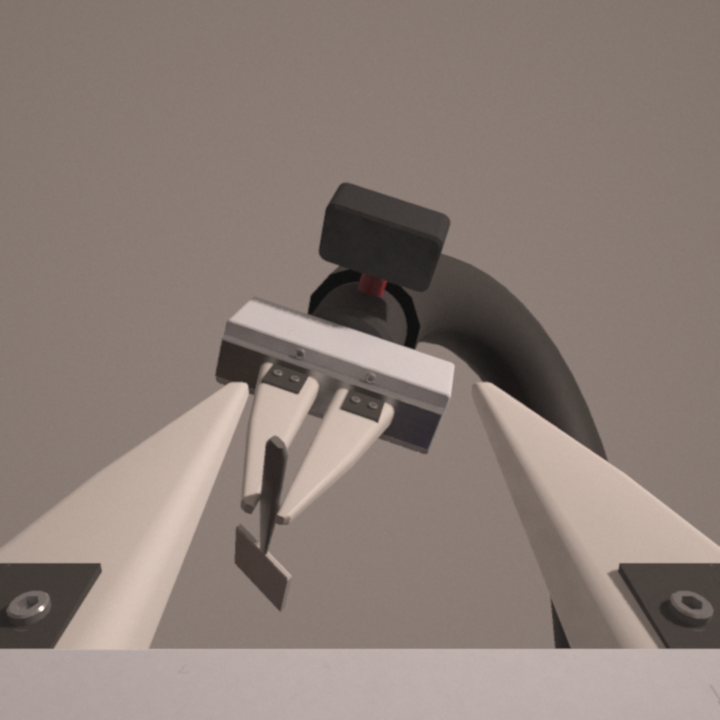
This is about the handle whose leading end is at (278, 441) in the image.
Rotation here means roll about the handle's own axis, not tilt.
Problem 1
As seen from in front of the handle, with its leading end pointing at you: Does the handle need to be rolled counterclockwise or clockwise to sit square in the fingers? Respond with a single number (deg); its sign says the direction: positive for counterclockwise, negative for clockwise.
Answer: 26
